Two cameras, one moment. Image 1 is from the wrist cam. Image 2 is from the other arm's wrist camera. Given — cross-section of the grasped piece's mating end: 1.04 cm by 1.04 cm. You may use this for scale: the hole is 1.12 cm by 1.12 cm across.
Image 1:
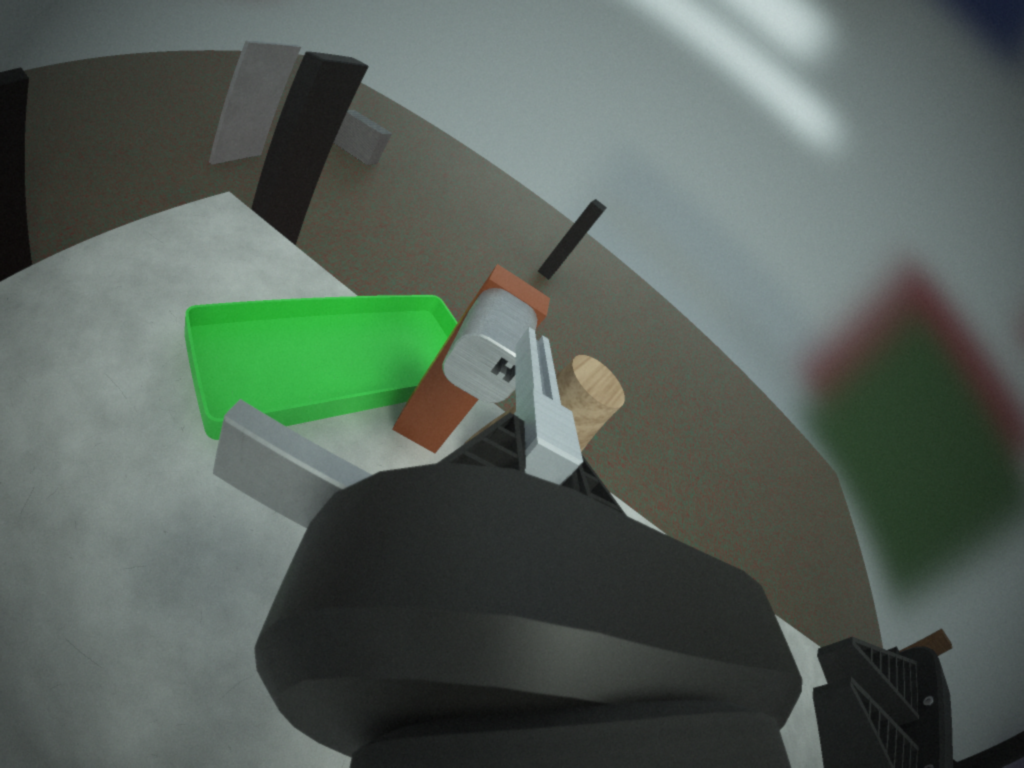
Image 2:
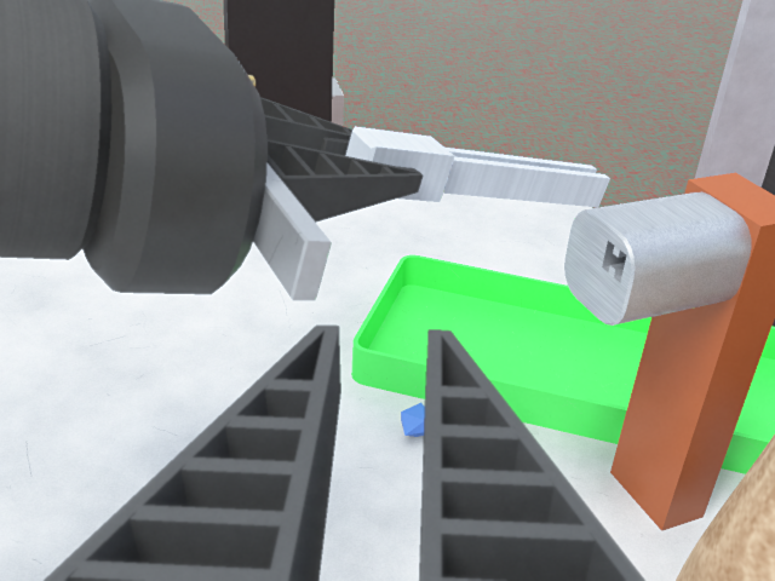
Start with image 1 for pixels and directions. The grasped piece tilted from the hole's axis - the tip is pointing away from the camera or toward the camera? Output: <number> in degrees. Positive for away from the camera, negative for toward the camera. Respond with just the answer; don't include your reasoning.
12
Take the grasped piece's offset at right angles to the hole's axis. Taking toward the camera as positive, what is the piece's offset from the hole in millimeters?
28.8 mm
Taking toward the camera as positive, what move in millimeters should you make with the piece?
-28.8 mm
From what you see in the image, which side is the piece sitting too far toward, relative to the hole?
The right
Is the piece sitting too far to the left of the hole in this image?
No
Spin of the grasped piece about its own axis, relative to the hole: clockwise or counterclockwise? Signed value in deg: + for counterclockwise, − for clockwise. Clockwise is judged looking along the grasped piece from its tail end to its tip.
0
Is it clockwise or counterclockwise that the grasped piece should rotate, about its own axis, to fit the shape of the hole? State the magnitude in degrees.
0 degrees
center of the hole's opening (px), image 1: (505, 370)
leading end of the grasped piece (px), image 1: (531, 342)
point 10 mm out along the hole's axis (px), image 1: (501, 382)
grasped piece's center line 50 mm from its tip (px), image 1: (537, 397)
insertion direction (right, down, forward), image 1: [0.15, -0.61, 0.78]
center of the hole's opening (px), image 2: (614, 261)
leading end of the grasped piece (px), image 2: (594, 186)
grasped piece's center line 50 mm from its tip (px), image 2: (470, 173)
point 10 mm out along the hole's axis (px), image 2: (590, 265)
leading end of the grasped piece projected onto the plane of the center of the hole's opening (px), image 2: (628, 181)
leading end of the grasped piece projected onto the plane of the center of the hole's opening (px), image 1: (535, 326)
